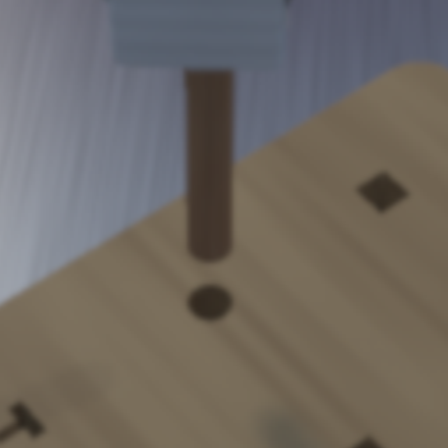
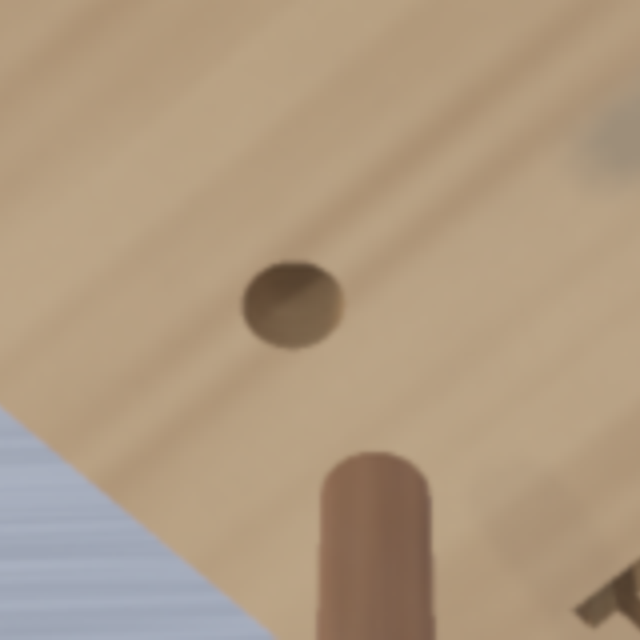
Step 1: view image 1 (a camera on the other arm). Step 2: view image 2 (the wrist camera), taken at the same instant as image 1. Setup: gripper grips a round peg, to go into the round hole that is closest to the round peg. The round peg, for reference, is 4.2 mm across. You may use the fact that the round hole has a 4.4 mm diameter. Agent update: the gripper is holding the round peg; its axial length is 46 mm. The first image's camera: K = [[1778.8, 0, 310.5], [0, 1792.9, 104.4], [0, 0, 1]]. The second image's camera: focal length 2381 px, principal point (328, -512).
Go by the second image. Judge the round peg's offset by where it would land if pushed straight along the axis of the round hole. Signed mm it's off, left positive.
-2.8 mm
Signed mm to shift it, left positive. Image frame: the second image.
2.8 mm
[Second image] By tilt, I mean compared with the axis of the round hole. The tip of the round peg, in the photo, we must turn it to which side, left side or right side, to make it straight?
left
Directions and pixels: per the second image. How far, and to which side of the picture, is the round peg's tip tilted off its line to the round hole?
3° to the right
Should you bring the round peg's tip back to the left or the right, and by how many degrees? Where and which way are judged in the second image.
The left, 3°
